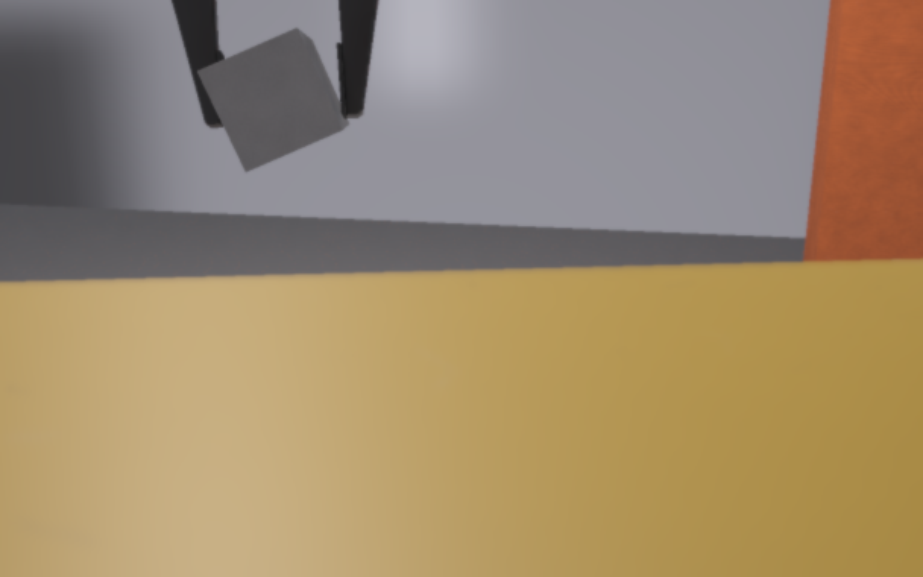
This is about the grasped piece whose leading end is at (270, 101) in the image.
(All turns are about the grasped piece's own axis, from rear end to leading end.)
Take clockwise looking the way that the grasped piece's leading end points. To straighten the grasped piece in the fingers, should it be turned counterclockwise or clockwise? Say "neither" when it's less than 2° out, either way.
counterclockwise
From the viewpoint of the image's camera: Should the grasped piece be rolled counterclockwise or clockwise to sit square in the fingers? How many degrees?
clockwise, 19.0°
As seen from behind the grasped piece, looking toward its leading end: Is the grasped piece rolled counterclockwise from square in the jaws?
no
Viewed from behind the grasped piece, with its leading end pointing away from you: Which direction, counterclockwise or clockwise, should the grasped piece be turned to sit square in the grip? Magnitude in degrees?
counterclockwise, 19.0°
